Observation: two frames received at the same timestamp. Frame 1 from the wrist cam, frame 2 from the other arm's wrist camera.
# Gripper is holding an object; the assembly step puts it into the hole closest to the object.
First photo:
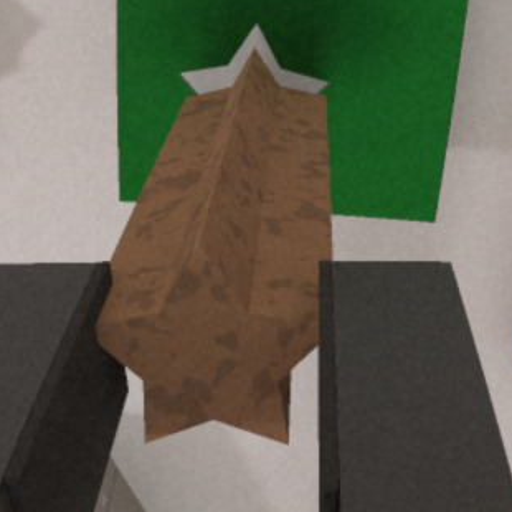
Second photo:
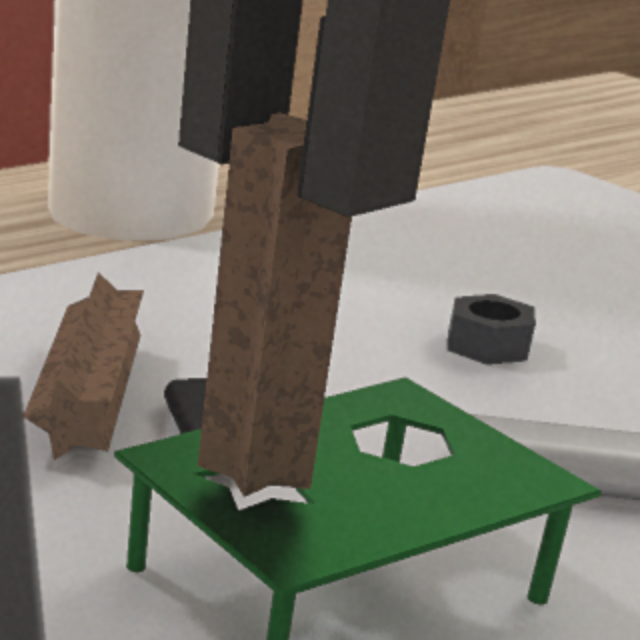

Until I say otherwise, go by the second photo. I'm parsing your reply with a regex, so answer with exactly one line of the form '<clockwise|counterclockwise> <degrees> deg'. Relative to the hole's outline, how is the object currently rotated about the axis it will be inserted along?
counterclockwise 5 deg
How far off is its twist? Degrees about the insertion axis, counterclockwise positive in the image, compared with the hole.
+5
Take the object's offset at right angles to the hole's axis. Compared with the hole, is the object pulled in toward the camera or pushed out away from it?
Pulled in
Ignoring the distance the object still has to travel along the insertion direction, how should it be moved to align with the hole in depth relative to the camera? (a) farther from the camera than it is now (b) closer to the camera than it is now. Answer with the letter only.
a
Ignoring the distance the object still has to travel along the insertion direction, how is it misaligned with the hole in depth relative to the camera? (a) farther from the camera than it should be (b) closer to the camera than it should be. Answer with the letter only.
b
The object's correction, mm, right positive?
1 mm
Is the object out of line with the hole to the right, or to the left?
left
